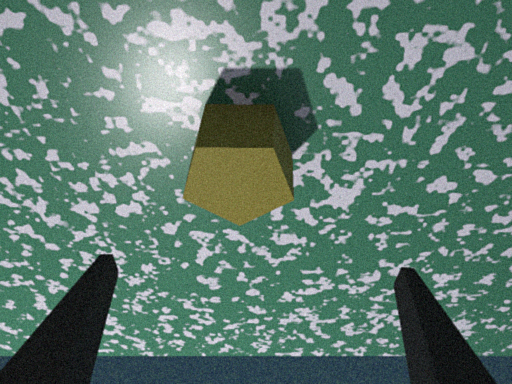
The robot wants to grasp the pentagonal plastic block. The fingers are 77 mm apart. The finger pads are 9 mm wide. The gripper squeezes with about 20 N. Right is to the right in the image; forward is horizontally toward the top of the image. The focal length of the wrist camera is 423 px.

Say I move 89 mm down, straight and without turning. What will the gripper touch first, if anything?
The table
